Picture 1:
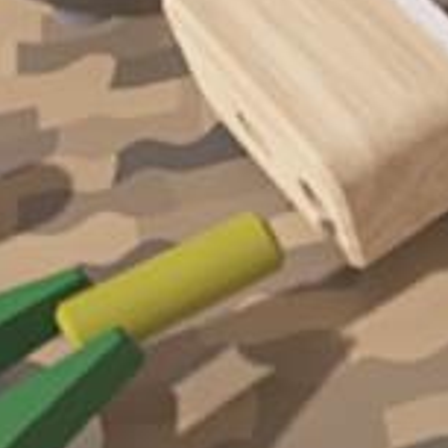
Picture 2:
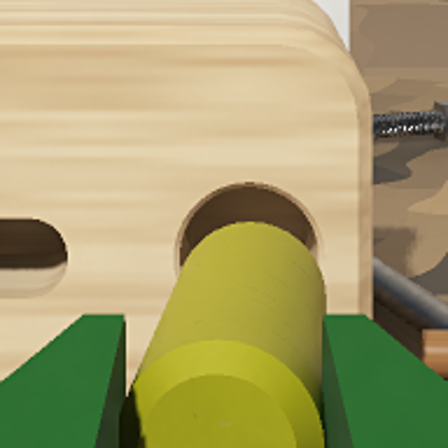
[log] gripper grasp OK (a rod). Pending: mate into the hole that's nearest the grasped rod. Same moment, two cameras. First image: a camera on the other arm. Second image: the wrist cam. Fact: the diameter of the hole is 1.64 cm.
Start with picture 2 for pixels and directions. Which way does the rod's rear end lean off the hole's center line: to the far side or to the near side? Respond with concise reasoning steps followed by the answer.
If it were straight, the rod would be seen about 18° from end-on
It's seen about 14° from end-on
Its rear end leans 18 - 14 = 4° to the near side, so its leading end points to the far side
Answer: near side

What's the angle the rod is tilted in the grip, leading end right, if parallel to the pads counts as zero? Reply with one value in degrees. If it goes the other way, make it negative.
+4
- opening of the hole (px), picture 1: (317, 208)
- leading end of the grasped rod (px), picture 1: (272, 237)
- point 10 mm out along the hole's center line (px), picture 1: (283, 230)
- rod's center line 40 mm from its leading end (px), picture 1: (113, 318)
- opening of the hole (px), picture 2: (249, 258)
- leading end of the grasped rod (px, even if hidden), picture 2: (252, 293)
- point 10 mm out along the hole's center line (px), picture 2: (250, 284)
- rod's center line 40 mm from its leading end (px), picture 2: (226, 414)
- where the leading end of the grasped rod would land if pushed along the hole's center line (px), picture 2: (250, 258)
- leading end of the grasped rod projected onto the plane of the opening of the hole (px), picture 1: (317, 208)

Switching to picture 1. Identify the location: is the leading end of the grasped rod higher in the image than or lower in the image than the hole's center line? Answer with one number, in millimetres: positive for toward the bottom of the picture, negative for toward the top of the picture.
+0.1
